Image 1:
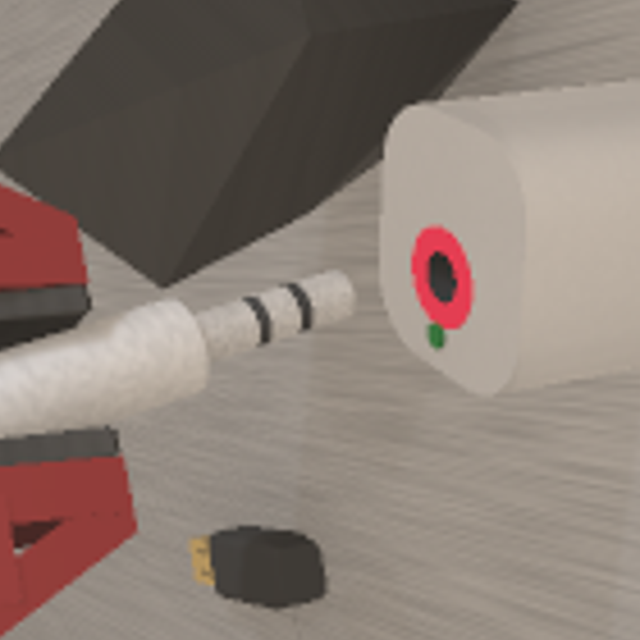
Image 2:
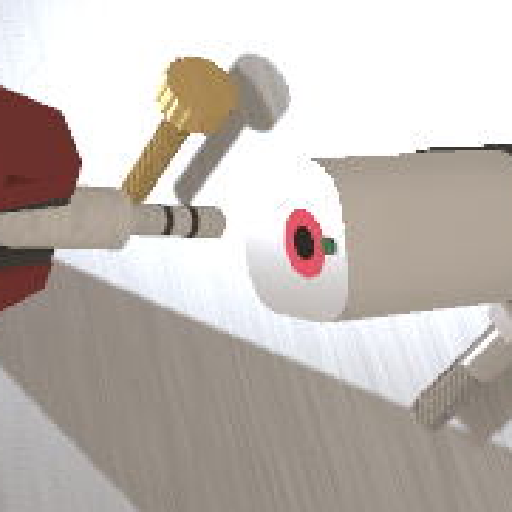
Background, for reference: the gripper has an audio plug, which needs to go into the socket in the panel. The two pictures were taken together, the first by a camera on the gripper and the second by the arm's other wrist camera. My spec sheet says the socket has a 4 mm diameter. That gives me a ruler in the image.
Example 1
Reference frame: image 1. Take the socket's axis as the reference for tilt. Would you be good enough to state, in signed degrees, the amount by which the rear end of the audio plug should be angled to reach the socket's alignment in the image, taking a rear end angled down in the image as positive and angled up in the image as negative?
-8°

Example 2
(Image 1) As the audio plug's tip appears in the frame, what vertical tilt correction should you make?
Tip tilted down

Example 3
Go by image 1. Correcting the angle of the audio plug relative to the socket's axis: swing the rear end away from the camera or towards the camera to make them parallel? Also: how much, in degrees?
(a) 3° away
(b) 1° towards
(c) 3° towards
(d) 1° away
a

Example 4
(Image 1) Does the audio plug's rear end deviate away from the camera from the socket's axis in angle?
No

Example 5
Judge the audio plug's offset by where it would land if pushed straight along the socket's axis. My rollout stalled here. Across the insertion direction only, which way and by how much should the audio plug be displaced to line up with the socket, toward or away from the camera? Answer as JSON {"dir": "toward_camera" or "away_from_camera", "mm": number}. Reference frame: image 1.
{"dir": "away_from_camera", "mm": 3}

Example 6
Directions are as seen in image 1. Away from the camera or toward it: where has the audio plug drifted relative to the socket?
Toward it
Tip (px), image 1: (346, 291)
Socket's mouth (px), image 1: (441, 277)
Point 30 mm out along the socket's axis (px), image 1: (80, 332)
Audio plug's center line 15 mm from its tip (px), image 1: (170, 349)
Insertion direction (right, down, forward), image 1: [0.94, -0.08, 0.33]
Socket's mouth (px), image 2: (304, 242)
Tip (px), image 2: (220, 222)
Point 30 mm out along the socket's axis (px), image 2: (70, 263)
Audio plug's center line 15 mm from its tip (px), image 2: (109, 218)
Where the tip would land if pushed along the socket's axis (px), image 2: (294, 217)
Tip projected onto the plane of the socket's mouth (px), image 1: (465, 273)

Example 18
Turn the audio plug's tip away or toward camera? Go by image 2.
toward

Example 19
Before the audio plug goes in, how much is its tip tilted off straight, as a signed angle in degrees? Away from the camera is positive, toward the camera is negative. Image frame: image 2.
+7°
